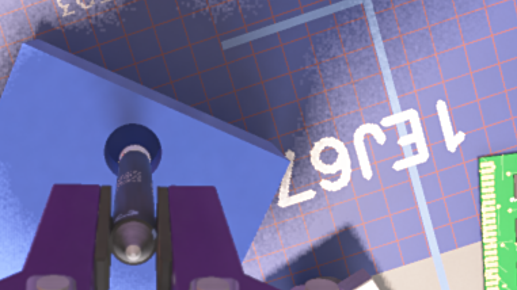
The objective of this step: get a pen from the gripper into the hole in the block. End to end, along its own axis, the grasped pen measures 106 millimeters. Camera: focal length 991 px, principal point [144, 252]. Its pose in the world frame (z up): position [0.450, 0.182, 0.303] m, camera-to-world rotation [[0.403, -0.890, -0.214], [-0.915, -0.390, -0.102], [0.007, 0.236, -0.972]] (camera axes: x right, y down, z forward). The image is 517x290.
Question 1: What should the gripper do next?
It's lined up and straight, so guide it straight in.
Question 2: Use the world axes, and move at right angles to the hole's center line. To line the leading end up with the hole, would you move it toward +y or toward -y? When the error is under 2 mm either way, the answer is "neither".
neither
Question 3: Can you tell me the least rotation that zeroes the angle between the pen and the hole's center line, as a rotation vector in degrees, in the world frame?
[0, 0, 0]
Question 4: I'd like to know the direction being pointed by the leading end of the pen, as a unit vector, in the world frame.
[0.00, 0.00, -1.00]
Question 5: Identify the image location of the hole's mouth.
[132, 152]
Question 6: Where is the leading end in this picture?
[134, 160]
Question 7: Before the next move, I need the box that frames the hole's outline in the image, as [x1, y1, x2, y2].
[103, 123, 161, 181]
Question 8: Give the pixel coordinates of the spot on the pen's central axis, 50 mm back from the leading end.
[134, 193]
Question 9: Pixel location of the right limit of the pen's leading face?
[146, 160]
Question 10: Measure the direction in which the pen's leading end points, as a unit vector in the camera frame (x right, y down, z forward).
[-0.01, -0.23, 0.97]
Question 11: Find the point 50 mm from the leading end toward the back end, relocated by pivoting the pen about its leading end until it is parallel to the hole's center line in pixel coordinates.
[134, 194]
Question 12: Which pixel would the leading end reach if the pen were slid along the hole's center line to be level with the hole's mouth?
[134, 157]
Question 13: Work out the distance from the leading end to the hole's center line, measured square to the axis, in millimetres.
1.5 mm
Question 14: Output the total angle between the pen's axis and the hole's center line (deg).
0°
